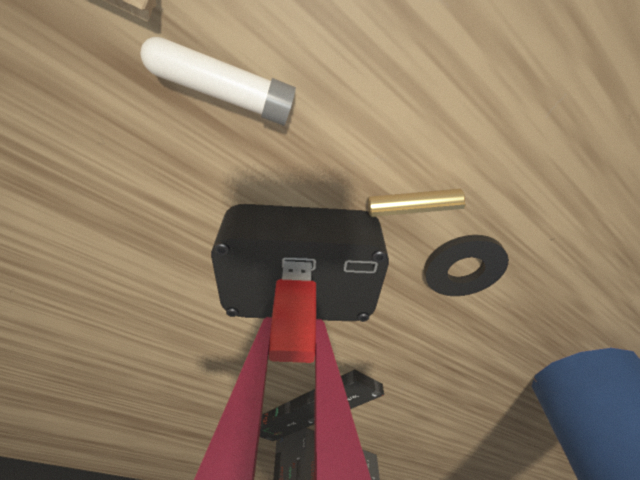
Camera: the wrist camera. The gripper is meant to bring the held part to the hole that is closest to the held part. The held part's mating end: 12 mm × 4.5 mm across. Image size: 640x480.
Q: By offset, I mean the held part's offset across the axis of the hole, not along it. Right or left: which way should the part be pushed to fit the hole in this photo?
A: It should be pushed to the right.
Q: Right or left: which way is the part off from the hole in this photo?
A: It's off to the left.
